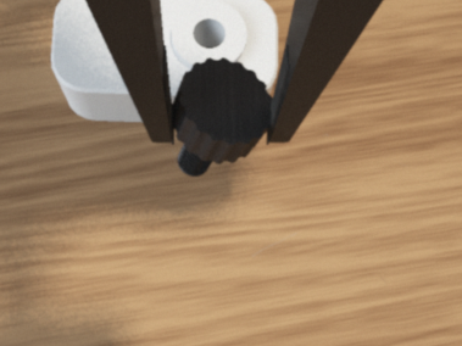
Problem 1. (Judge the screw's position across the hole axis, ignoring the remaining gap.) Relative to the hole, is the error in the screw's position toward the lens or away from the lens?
Toward the lens
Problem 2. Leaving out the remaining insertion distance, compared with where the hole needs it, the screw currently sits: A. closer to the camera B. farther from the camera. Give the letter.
A
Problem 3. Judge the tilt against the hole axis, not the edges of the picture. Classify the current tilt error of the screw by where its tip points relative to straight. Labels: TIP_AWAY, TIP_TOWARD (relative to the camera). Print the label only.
TIP_TOWARD
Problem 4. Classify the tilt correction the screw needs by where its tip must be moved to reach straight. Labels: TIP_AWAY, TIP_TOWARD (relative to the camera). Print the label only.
TIP_AWAY
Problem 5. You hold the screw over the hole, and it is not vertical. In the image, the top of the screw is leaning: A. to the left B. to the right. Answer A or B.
B
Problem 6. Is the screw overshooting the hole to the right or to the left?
left
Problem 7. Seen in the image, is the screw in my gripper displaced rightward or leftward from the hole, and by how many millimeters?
Leftward, 2.2 mm
